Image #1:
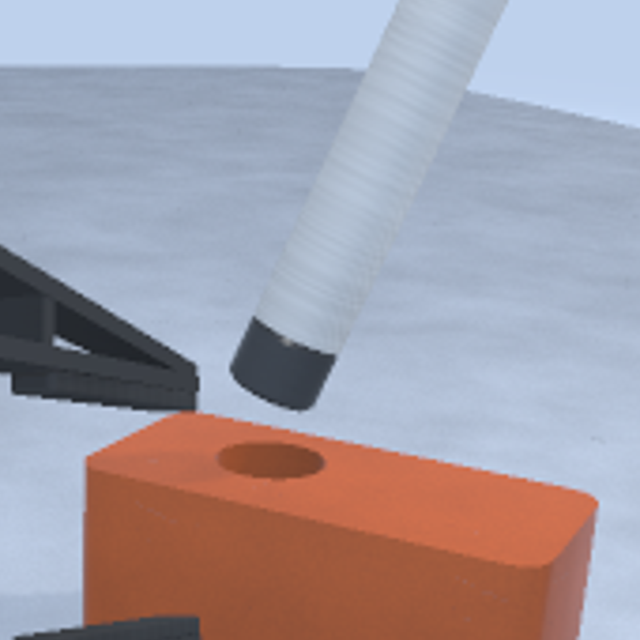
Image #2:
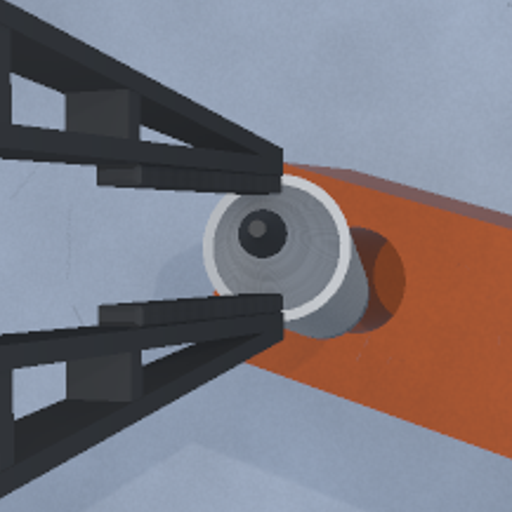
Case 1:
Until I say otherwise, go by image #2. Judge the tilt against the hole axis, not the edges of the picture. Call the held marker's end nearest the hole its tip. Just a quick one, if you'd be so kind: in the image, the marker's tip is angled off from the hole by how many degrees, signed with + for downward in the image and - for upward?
+3°
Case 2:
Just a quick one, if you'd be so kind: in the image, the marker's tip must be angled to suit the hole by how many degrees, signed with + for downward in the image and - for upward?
-3°
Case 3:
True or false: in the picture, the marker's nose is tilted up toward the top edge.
False
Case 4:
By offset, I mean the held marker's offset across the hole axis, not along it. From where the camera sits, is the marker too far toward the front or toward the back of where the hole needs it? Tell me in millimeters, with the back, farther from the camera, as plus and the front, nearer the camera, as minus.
+0.7 mm
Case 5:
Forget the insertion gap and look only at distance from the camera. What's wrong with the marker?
Too far from the camera.
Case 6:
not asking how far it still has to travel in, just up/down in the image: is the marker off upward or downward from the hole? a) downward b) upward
a
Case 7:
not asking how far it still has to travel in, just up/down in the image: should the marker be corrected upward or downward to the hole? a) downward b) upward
b
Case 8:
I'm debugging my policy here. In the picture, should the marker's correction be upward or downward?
Upward
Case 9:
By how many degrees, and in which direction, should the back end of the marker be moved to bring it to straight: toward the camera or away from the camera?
22°, away from the camera
